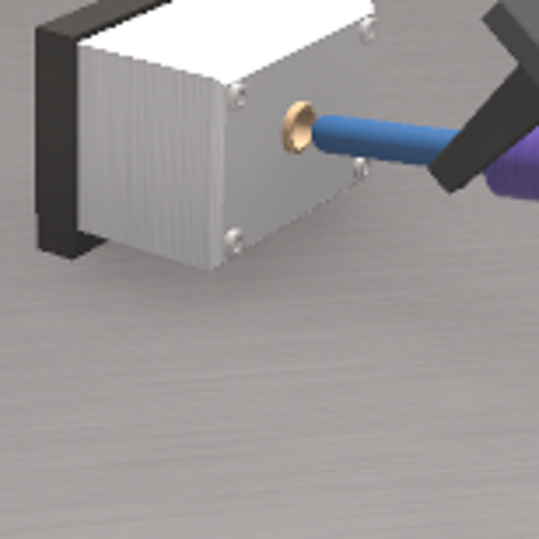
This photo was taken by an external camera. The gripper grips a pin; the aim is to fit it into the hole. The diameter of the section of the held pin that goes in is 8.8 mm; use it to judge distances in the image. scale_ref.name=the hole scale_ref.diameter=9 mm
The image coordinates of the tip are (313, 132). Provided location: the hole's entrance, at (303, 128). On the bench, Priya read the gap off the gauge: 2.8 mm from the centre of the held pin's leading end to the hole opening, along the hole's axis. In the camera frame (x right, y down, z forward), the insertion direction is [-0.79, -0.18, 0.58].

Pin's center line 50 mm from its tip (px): (513, 157)
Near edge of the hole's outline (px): (294, 126)
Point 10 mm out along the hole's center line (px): (341, 139)
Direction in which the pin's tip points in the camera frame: [-0.78, -0.06, 0.62]
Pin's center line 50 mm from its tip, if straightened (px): (514, 185)
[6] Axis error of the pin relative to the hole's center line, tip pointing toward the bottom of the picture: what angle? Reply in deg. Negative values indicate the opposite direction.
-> 6
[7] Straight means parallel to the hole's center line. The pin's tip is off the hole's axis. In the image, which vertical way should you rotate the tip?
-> Up
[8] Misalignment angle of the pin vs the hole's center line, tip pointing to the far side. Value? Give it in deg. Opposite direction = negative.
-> 3
